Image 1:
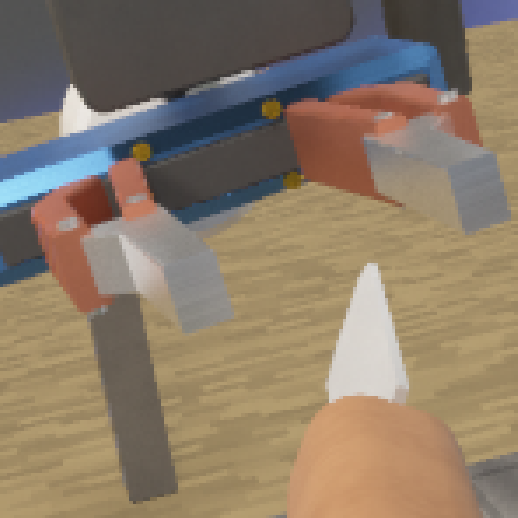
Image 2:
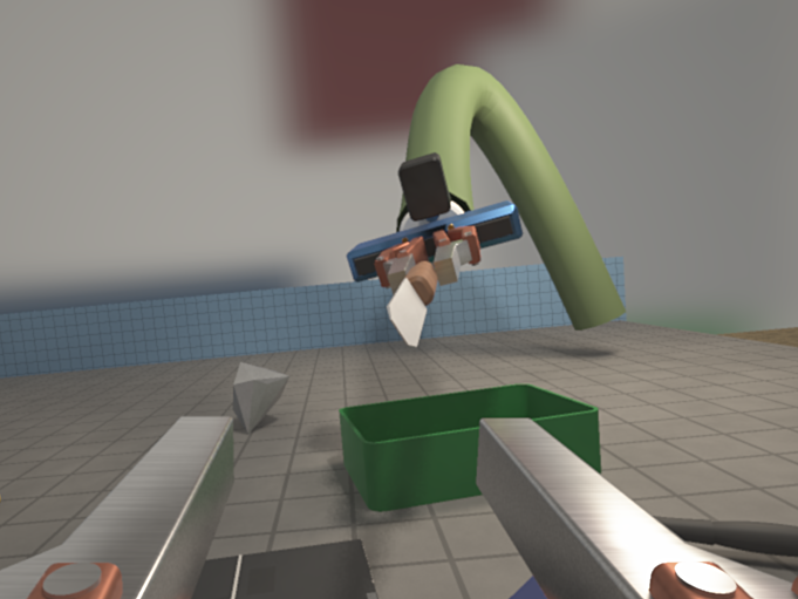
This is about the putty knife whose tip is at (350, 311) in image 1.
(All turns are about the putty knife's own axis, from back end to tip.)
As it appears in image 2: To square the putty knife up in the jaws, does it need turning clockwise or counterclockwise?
Clockwise
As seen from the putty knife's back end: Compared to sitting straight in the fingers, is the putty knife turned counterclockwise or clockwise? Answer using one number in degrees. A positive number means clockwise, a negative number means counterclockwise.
17
